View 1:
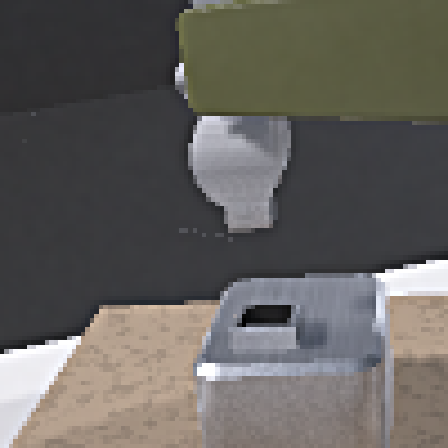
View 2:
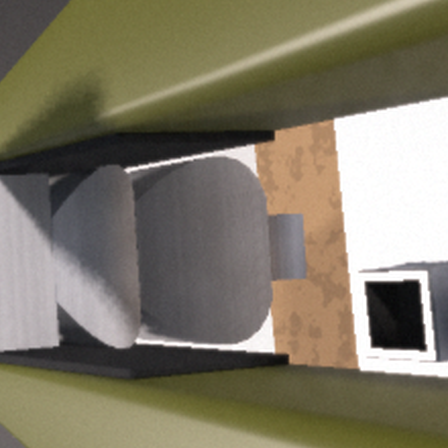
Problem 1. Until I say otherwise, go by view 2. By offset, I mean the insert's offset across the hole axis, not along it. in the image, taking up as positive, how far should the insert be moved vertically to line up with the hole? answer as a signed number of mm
-10.1 mm
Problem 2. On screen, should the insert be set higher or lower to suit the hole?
lower
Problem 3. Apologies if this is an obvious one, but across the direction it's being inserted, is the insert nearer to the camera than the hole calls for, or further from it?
further
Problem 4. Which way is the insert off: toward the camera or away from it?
Away from the camera, 1.7 mm.
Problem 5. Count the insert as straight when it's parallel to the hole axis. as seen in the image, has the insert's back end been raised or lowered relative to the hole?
it's been raised.
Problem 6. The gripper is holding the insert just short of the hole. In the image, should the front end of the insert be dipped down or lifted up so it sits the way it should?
up
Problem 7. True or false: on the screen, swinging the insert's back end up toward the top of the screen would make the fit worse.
True
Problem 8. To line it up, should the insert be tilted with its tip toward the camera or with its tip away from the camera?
Tilt it 2° with its tip away from the camera.
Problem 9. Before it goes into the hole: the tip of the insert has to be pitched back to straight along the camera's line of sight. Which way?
Away from the lens
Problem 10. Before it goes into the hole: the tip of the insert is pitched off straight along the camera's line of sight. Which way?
Toward the lens
